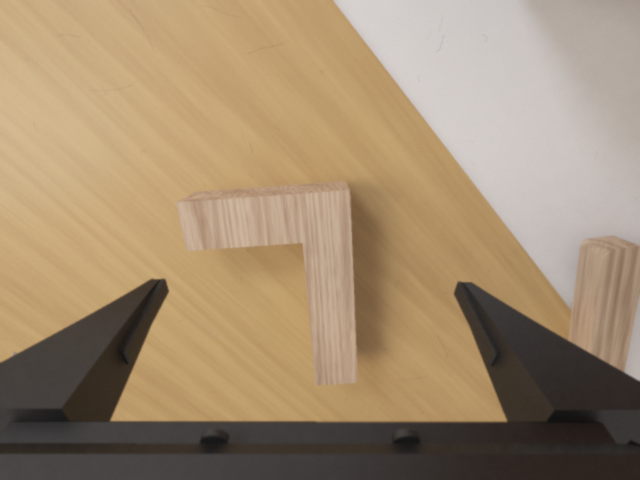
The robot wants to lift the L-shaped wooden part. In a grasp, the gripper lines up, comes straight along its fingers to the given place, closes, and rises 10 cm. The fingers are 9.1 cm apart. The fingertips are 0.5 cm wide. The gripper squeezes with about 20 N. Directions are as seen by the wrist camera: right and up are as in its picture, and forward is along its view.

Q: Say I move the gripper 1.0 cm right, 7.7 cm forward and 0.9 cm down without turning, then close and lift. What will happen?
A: It's held firmly, and lifts cleanly.

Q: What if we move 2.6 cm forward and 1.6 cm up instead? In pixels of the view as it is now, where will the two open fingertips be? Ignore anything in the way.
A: (197, 235) and (428, 237)

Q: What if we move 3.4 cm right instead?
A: (276, 284) and (561, 287)

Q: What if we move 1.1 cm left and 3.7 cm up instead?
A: (132, 167) and (420, 172)

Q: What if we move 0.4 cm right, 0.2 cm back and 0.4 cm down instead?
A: (178, 297) and (469, 300)
